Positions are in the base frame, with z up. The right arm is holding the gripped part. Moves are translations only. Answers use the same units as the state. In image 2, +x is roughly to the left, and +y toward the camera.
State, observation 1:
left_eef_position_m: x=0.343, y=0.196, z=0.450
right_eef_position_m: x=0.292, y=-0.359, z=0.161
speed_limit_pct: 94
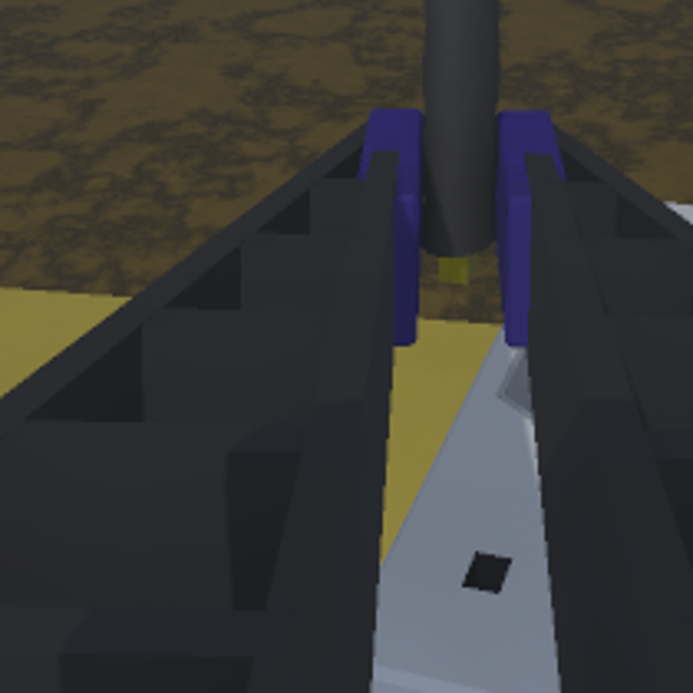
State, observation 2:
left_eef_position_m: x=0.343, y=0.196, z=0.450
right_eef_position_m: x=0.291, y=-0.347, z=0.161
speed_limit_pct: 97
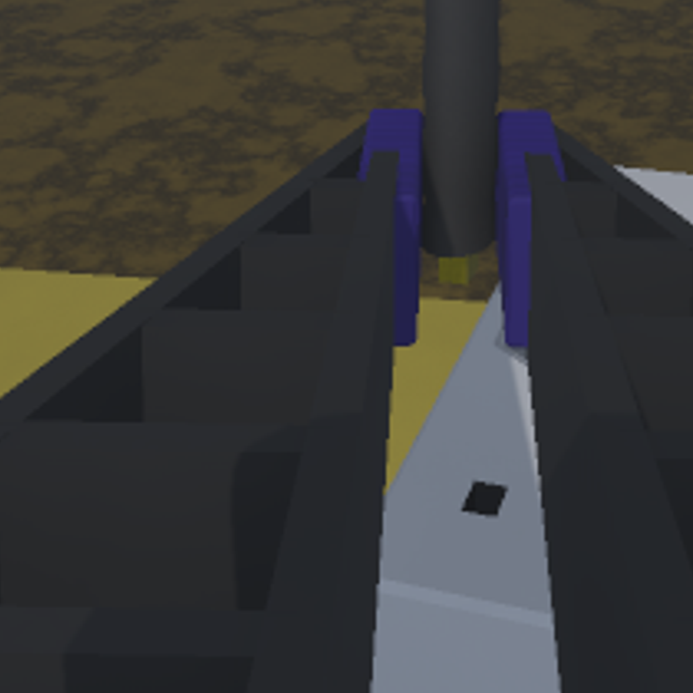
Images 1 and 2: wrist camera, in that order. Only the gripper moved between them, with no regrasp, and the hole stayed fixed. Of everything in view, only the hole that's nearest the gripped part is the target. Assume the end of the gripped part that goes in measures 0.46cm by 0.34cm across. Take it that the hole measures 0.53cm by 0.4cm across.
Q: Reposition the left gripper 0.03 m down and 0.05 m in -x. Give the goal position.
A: x=0.293, y=0.196, z=0.420

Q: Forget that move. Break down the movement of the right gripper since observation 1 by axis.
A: x=-0.001, y=0.012, z=0.000

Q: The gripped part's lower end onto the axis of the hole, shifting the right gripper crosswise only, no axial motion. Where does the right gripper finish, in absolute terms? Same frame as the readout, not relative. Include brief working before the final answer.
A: Now at x=0.291, y=-0.347, z=0.161
Move by x=-0.002, y=0.001, z=0.000
x: 0.291 - 0.002 = 0.289
y: -0.347 + 0.001 = -0.346
z: 0.161 + 0.000 = 0.161
Answer: x=0.289, y=-0.346, z=0.161
